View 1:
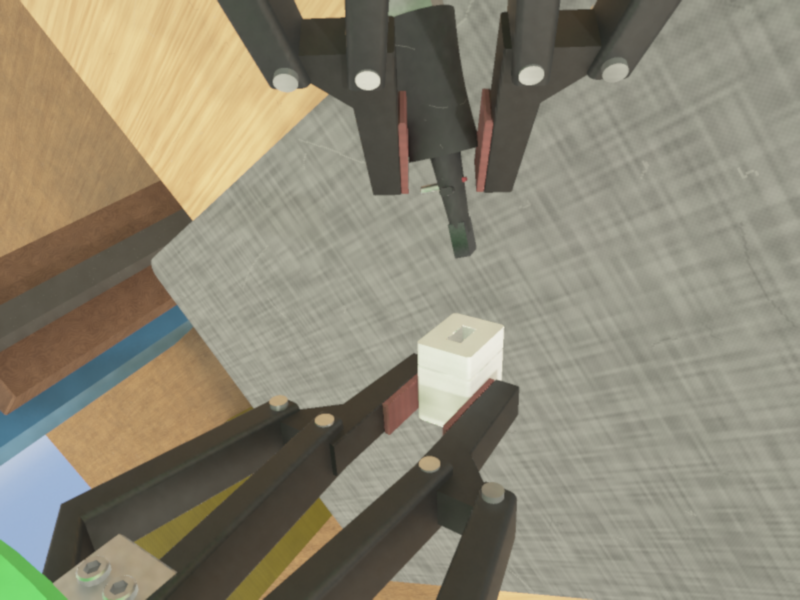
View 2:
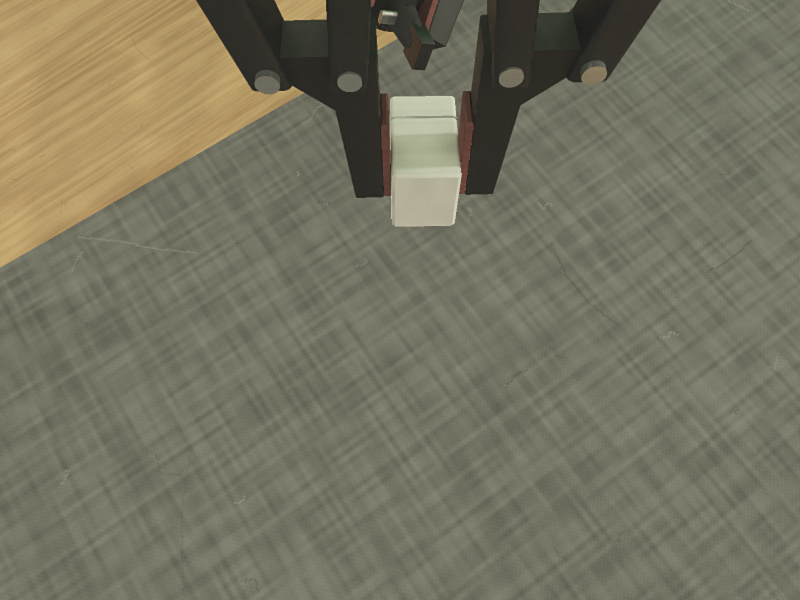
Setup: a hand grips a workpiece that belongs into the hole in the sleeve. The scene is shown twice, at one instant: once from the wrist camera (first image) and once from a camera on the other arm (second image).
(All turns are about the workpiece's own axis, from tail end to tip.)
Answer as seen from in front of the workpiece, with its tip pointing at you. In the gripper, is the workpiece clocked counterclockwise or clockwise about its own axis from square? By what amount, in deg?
16 degrees counterclockwise
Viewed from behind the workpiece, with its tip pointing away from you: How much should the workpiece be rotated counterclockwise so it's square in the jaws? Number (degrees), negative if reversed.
+16
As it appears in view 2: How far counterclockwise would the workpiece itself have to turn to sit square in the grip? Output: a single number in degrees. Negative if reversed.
-16
